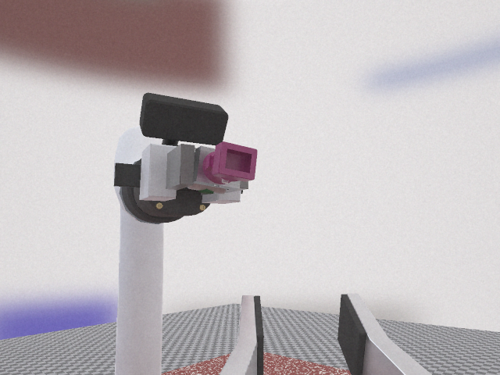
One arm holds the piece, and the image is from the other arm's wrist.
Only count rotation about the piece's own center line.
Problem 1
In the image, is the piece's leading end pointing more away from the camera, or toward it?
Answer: toward

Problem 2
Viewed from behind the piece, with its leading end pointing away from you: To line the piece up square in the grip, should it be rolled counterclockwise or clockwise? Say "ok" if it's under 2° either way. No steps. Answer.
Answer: clockwise

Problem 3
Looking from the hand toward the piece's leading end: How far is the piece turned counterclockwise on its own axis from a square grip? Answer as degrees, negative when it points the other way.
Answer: +5.7

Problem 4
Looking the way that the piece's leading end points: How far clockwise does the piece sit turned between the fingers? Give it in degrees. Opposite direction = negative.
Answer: -5.7

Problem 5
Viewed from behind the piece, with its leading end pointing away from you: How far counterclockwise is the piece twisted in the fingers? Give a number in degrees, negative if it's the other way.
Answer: +5.7
